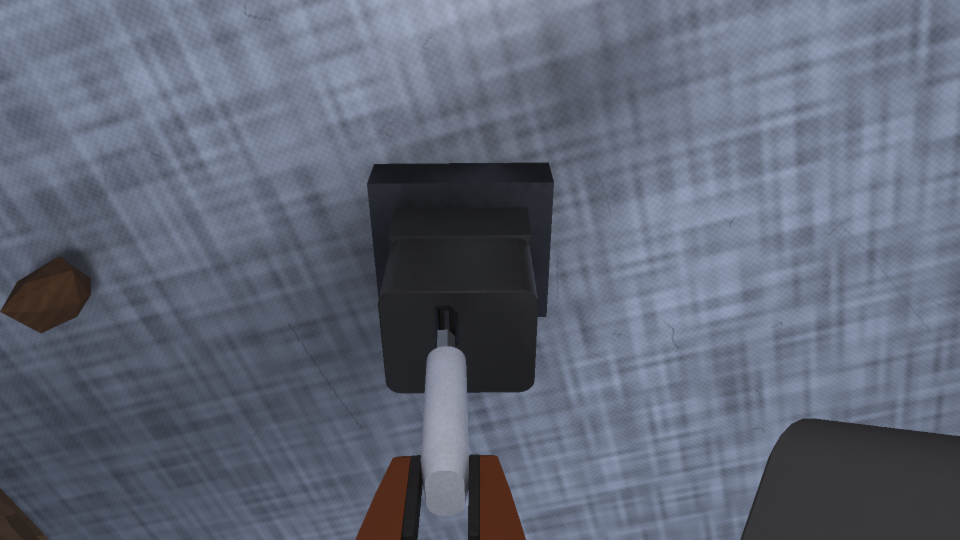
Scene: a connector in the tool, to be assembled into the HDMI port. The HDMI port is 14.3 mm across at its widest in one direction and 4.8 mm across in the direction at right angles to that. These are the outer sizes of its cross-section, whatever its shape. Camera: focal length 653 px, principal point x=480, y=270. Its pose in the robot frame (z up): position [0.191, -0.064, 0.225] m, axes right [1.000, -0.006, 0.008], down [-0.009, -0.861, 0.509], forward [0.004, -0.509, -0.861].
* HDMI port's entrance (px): x=447, y=328
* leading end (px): x=447, y=350
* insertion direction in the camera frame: [-0.01, -0.51, 0.86]
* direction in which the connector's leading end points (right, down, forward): [-0.04, -0.48, 0.88]
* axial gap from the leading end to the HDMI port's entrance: 11.4 mm
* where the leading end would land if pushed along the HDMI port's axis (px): x=448, y=326
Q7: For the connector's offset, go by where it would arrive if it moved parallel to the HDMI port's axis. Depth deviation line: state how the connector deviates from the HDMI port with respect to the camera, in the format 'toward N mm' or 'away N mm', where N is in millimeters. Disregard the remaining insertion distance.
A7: toward 1.0 mm
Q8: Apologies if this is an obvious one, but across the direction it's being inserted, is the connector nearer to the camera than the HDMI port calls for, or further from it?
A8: nearer
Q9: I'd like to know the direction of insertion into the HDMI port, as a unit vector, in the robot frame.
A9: [0.00, 0.00, -1.00]
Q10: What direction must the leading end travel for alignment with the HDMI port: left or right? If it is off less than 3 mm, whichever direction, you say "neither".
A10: neither
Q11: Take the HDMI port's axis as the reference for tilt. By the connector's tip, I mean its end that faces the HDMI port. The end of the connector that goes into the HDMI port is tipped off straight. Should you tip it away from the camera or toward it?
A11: toward
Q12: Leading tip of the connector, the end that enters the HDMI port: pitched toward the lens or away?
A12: Away
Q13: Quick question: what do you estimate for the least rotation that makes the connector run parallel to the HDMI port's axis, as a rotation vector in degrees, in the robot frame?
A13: [2, -2, 0]
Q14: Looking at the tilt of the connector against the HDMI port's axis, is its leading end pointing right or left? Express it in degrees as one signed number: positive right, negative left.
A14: -1
